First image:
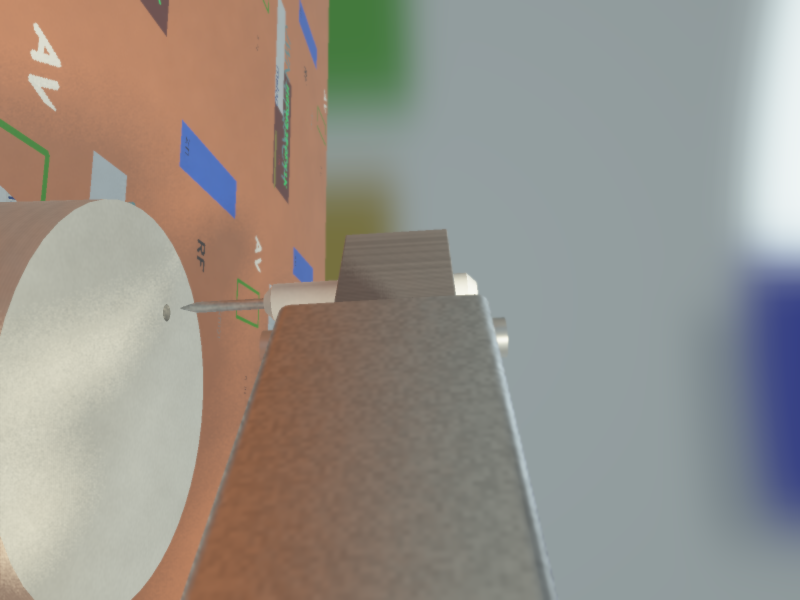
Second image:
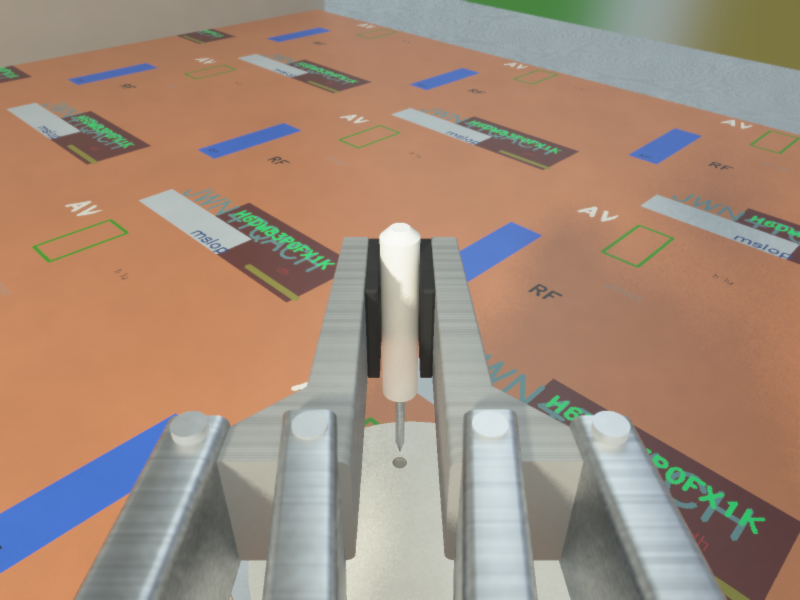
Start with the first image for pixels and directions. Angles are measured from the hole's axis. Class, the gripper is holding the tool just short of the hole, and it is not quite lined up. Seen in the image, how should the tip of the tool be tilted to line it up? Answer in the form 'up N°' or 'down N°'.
up 2°

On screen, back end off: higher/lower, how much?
Higher, 2°

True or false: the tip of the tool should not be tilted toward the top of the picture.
False

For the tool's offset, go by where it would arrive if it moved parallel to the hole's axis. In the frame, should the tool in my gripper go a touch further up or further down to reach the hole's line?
down

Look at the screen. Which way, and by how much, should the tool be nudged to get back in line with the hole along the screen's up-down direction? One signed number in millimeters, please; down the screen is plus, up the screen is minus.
+0.8 mm

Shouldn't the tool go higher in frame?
No

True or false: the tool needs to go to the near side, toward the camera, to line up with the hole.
True

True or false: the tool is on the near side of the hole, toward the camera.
False
